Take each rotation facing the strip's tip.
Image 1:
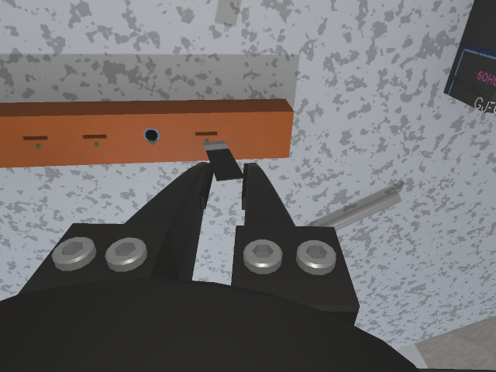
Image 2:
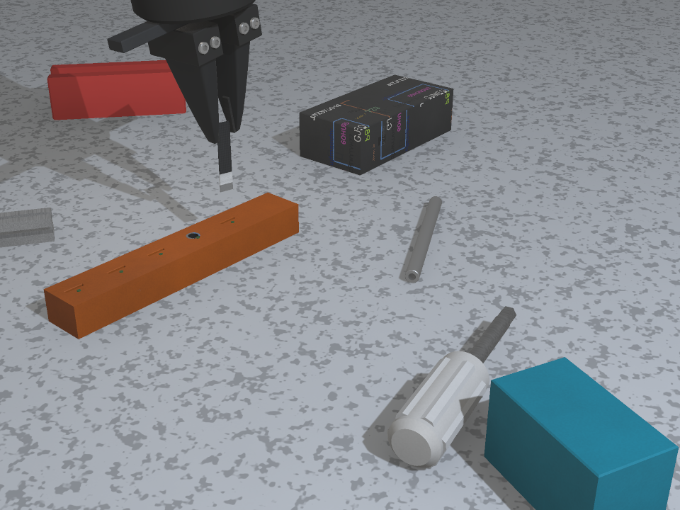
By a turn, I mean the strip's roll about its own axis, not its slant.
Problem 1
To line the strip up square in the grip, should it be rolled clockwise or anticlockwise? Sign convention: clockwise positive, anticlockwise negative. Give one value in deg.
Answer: -1
